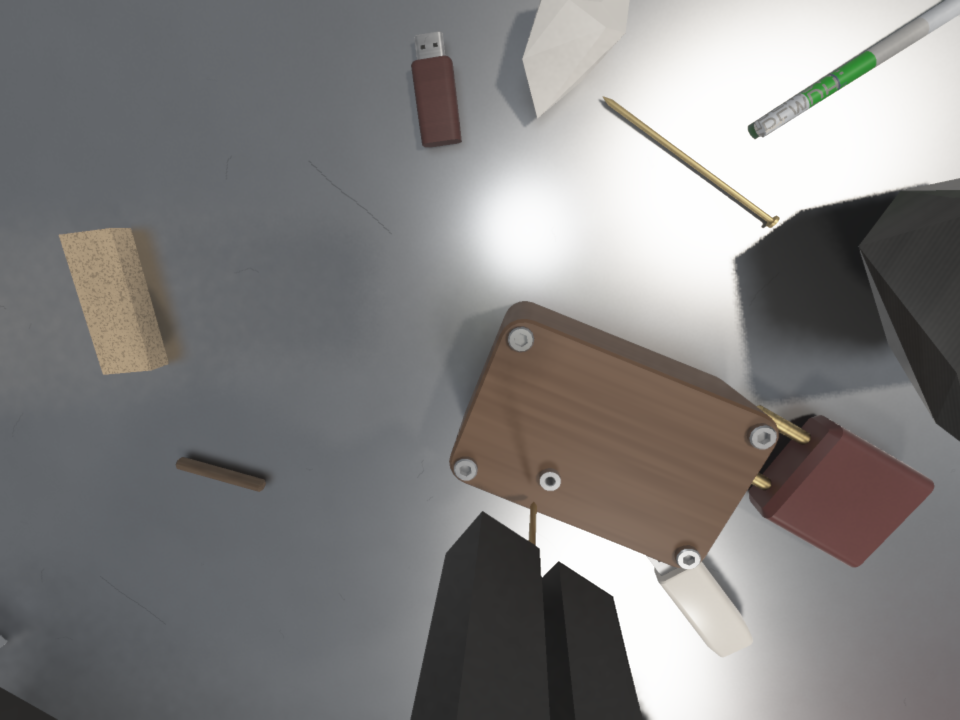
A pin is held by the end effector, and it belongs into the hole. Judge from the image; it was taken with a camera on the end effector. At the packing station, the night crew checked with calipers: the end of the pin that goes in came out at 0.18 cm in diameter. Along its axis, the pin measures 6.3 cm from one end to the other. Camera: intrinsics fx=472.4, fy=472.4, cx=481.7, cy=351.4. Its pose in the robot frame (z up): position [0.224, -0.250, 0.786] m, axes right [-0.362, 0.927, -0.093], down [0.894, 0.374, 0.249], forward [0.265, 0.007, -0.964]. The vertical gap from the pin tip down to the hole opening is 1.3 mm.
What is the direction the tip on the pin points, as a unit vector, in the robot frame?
[0.10, 0.08, -0.99]
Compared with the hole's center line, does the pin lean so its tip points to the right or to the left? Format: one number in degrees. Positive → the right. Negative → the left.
1
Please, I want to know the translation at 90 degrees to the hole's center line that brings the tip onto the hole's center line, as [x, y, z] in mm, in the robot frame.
[-7.0, 2.0, 0.0]
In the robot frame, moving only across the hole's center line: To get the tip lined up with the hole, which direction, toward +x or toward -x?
-x
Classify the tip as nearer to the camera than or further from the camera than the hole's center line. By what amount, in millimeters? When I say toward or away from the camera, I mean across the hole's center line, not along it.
Further, 5.4 mm
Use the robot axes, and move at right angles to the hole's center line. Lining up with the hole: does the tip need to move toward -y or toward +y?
+y
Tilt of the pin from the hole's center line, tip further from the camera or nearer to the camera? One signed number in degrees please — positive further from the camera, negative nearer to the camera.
7
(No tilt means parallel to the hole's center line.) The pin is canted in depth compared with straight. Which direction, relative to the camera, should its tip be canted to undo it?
Toward the camera
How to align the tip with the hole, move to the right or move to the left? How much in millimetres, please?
Right, 4.8 mm
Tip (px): (533, 501)
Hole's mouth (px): (550, 481)
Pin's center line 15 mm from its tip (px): (532, 528)
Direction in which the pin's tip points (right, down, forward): [0.13, -0.13, 0.98]
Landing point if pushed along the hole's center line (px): (533, 499)
